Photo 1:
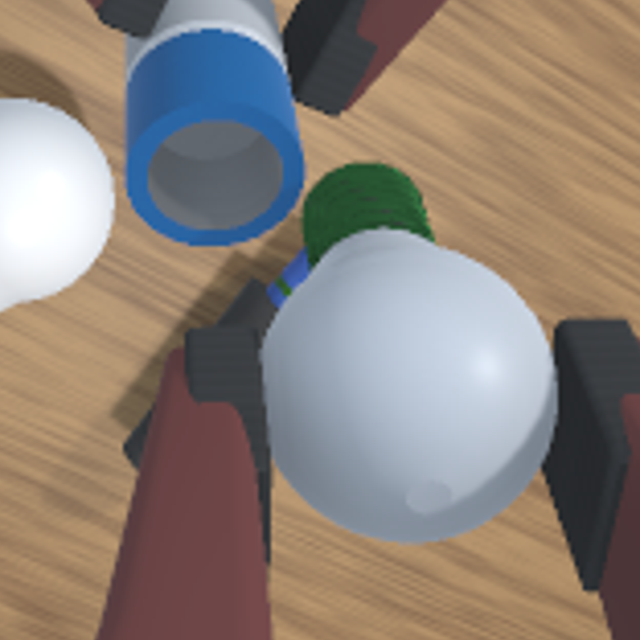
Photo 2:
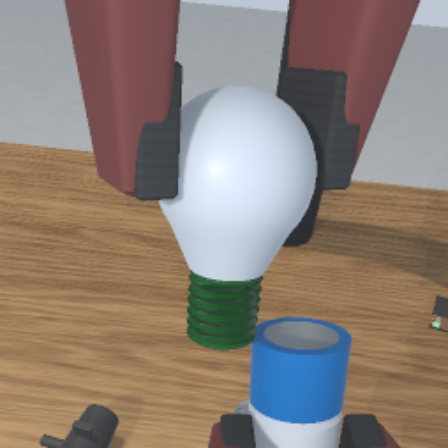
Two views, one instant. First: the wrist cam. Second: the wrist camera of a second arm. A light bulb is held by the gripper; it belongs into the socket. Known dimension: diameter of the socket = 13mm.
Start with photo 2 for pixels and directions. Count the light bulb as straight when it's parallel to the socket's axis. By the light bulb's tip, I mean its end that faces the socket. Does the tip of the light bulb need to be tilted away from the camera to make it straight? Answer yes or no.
no
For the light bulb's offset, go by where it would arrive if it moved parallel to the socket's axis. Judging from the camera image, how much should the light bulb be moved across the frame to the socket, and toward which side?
13.7 mm toward the right
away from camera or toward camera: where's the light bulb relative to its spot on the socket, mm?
toward camera, 4.6 mm
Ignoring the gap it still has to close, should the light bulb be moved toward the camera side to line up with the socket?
No
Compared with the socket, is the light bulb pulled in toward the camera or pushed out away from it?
Pulled in
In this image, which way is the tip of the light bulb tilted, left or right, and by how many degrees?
Left, 4 degrees
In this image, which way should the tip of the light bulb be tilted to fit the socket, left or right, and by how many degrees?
Right, 4 degrees
